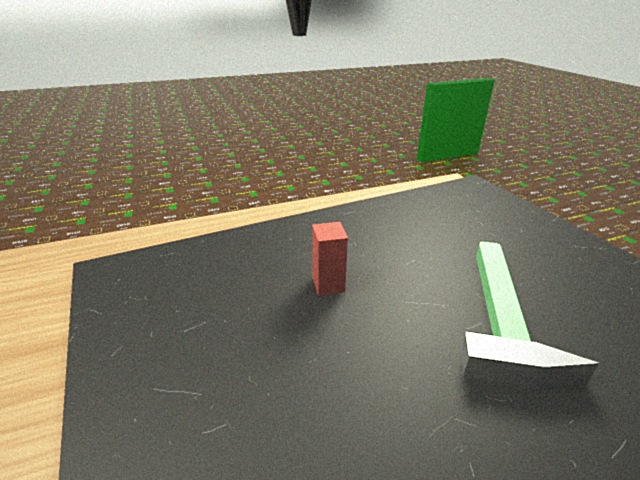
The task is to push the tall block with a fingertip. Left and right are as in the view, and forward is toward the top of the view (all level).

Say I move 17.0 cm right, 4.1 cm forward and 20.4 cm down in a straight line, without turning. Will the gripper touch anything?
No.
